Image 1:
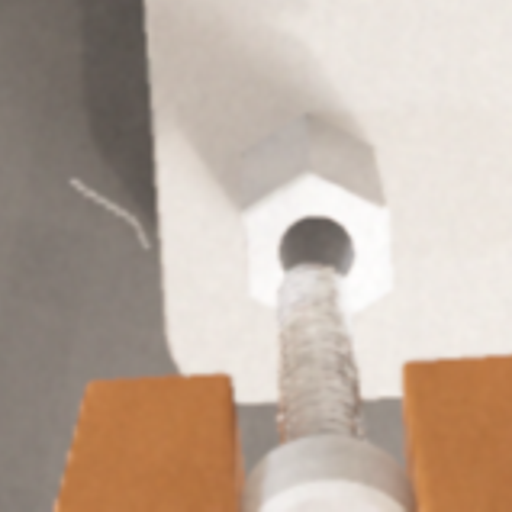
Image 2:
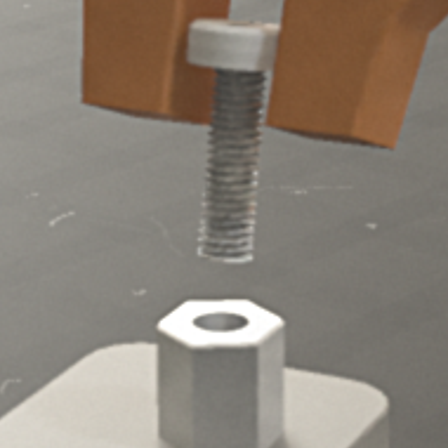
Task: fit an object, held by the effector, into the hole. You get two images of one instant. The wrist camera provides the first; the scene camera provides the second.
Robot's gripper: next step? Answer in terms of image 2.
Swing the object's tail end 5° left and 10° toward the camera, pivoting on its leading end. Move the object 0.5 mm left. Then push it straight in.
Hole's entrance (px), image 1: [316, 253]
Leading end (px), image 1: [311, 294]
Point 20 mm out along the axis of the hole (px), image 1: [329, 383]
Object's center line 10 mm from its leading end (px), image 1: [319, 388]
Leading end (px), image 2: [225, 257]
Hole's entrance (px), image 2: [220, 321]
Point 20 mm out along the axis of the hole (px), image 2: [219, 145]
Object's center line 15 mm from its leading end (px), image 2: [236, 118]
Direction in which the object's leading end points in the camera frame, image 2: [-0.08, 0.98, 0.16]
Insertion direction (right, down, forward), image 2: [0.01, 0.94, 0.33]
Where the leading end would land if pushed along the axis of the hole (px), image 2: [225, 323]
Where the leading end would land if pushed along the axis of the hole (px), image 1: [308, 251]
